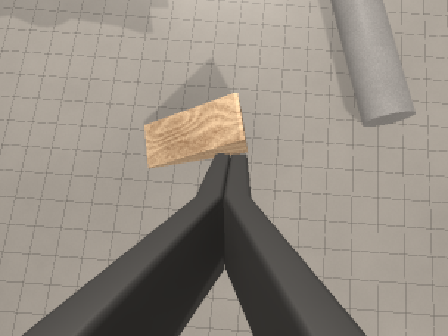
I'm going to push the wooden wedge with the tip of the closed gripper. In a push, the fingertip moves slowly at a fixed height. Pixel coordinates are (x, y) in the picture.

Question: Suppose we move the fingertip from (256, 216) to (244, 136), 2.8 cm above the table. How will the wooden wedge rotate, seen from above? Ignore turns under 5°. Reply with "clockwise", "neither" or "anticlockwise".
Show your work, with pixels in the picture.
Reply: In the picture, it goes mostly up.
The center of mass is at (207, 132). Projected to the push's height, it's at (204, 126).
The push's line passes right of the center of mass.
Pushing up, right of the center of mass, turns it counterclockwise.
Answer: anticlockwise
